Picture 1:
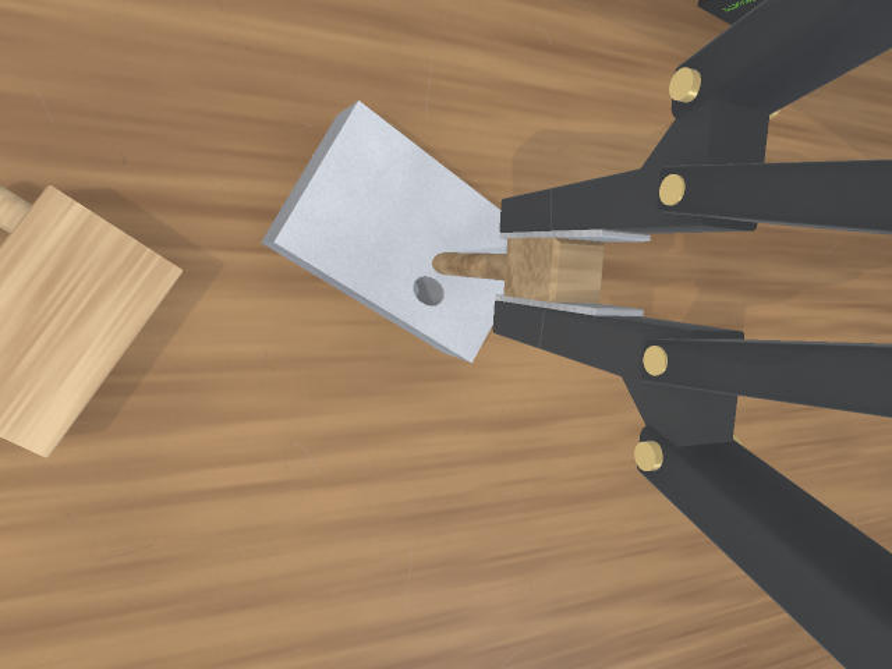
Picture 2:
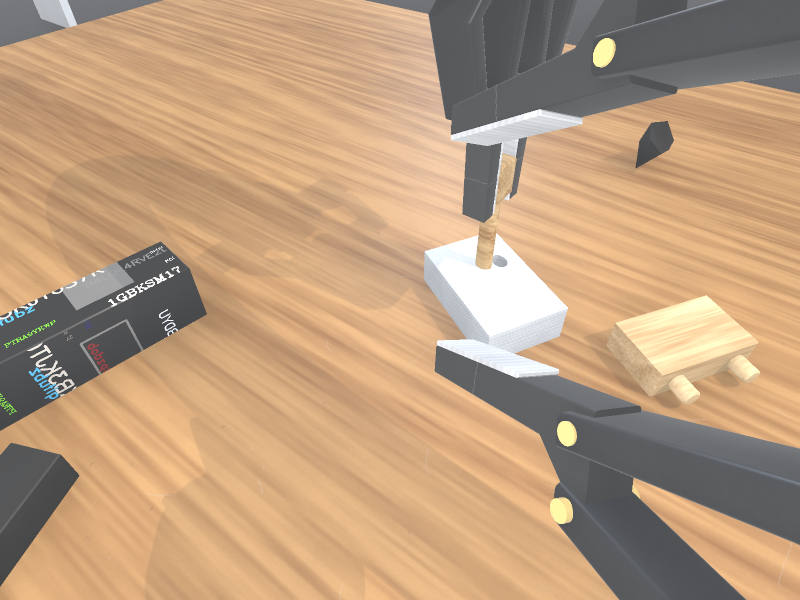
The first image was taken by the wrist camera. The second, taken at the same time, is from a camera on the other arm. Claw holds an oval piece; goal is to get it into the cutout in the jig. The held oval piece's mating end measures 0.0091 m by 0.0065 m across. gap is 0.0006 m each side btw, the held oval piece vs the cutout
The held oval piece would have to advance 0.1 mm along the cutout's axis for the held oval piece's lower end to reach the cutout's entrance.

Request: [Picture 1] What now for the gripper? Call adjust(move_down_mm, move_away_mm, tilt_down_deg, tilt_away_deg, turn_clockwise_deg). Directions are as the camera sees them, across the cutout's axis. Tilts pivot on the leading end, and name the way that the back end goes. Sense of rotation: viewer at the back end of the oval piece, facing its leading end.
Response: adjust(8.4, -4.4, 0, 0, 28)
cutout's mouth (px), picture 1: (429, 291)
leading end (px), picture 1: (446, 263)
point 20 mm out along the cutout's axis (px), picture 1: (460, 296)
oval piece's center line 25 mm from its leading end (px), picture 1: (488, 266)
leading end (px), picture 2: (483, 265)
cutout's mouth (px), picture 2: (499, 260)
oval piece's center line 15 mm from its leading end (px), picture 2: (486, 242)
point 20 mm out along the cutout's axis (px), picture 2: (504, 230)
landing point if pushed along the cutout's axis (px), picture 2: (483, 265)
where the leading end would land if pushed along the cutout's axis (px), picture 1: (446, 263)
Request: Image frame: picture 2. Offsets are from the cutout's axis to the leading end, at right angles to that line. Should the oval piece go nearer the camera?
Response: No
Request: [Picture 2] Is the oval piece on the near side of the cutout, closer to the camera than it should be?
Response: Yes
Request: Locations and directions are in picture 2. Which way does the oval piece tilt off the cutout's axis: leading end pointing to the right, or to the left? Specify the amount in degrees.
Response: 0.0°
